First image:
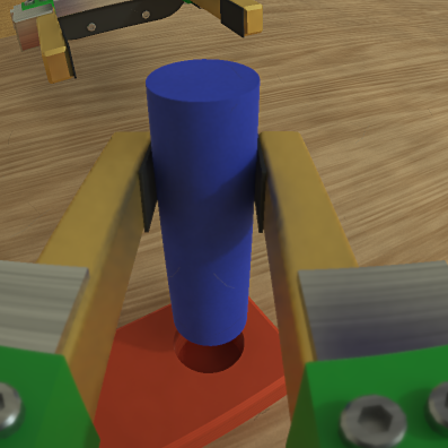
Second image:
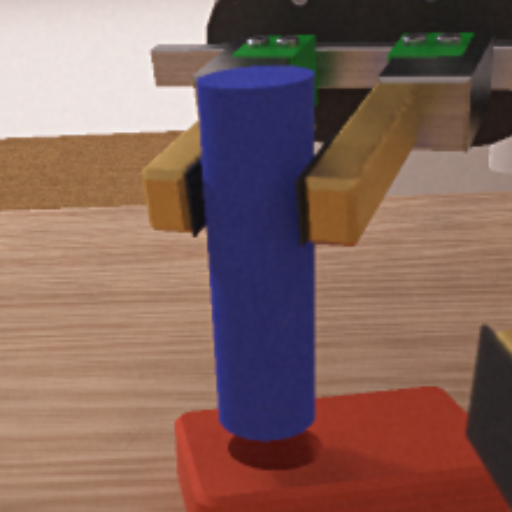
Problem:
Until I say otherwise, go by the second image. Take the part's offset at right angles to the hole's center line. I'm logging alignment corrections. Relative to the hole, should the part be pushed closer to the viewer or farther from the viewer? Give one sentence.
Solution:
It should be pushed farther from the viewer.

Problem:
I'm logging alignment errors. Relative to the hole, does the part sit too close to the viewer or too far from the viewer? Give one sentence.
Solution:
It sits too close to the viewer.

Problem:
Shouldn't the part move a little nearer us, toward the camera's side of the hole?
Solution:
No

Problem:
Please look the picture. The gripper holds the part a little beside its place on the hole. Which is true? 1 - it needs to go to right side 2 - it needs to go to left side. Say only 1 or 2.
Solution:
1

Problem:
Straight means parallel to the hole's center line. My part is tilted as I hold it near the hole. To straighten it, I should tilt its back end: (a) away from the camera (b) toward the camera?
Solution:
a

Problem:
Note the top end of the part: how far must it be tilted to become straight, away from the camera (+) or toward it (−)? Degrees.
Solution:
4°
